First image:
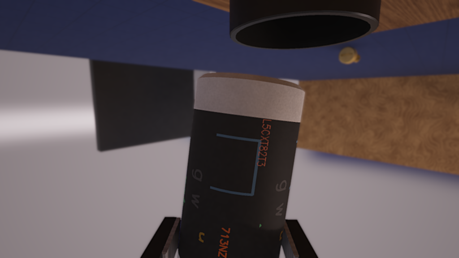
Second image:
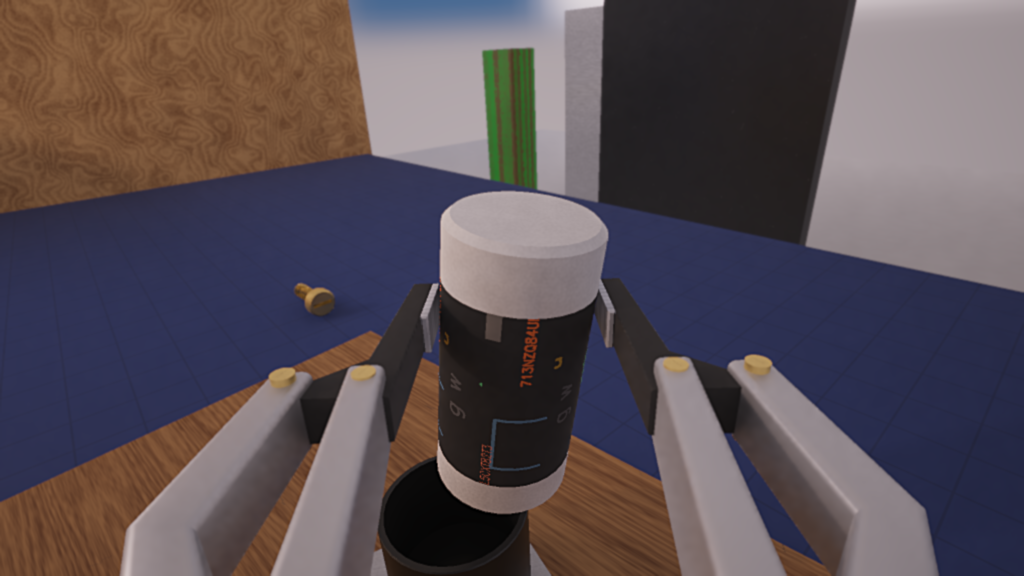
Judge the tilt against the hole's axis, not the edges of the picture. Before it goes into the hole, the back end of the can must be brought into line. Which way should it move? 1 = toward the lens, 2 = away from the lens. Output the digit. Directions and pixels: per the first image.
2
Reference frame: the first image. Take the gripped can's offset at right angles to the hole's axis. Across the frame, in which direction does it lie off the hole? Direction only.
left
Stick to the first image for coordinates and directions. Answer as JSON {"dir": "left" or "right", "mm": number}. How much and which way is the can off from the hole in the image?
{"dir": "left", "mm": 18.0}
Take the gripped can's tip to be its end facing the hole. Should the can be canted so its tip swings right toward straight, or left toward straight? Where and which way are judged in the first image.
Left
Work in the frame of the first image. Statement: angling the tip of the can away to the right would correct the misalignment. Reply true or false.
false
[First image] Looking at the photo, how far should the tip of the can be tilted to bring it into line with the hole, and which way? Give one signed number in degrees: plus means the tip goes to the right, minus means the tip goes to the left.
-6.4°
